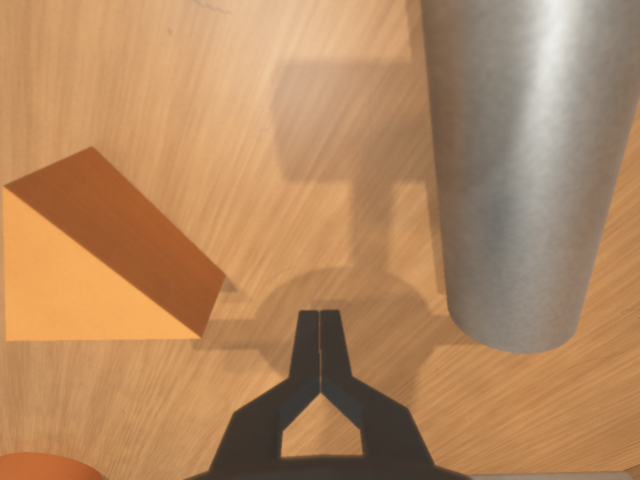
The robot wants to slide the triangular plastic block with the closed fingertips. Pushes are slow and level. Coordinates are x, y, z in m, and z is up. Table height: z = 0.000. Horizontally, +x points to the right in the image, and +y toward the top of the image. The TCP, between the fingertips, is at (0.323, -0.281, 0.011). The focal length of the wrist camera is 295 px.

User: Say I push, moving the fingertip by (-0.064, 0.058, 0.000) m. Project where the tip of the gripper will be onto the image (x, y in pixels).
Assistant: (83, 173)

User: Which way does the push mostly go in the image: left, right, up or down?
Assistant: left

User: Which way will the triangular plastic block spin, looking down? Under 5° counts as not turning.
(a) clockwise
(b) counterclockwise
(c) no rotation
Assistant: b

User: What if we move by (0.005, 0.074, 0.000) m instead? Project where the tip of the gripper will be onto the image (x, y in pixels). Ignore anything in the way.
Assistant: (339, 109)
